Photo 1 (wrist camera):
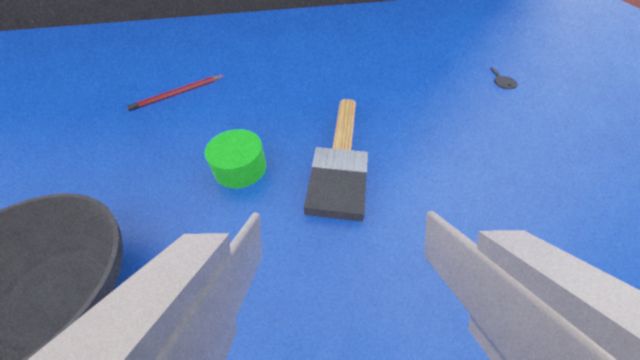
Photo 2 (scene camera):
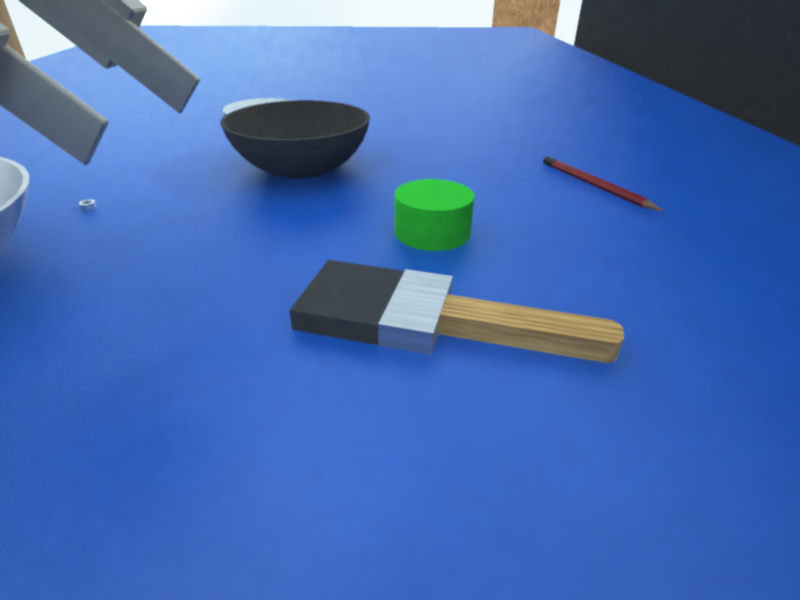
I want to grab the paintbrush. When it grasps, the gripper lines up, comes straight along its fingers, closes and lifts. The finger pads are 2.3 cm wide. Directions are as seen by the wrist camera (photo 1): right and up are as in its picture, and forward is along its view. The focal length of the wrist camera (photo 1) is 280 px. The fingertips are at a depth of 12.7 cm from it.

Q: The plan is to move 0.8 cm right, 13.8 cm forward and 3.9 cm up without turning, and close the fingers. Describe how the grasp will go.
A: It's held firmly, and lifts cleanly.
